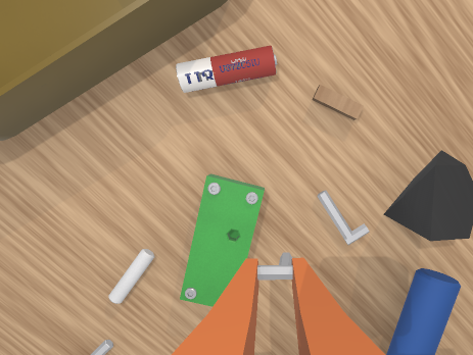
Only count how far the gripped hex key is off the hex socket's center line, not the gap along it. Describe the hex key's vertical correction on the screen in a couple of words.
Move it up

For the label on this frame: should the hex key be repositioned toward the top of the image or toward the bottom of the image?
Top

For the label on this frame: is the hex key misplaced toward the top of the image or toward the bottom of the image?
Bottom

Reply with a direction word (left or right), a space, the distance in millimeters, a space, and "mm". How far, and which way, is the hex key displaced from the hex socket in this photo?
right 28.2 mm

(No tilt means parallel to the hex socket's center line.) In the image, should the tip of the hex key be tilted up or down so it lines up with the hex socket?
up

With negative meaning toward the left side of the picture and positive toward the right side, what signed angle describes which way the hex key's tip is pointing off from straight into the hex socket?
+4.5°

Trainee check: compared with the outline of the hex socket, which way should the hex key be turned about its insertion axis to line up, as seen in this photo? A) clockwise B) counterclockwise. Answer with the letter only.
A

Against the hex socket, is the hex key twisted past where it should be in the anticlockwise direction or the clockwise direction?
anticlockwise
